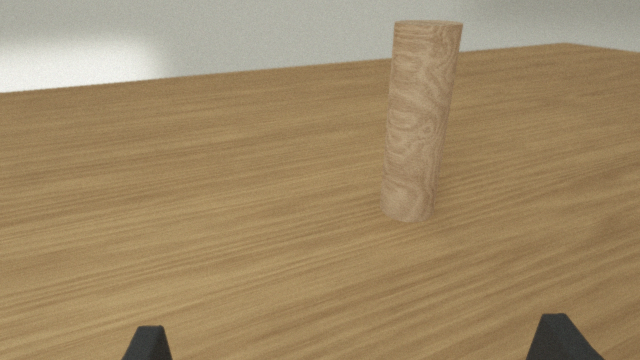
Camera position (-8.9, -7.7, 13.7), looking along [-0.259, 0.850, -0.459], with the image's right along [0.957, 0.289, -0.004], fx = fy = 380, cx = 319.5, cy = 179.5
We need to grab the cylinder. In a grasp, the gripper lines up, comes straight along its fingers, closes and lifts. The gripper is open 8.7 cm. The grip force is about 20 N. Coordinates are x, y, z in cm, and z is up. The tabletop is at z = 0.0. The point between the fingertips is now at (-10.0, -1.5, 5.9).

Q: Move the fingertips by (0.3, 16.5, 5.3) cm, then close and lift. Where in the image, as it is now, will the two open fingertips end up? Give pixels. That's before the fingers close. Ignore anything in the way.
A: (348, 35) and (506, 34)

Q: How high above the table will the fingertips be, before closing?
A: 11.2 cm

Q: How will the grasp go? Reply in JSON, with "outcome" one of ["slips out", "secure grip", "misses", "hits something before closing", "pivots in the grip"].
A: {"outcome": "secure grip"}
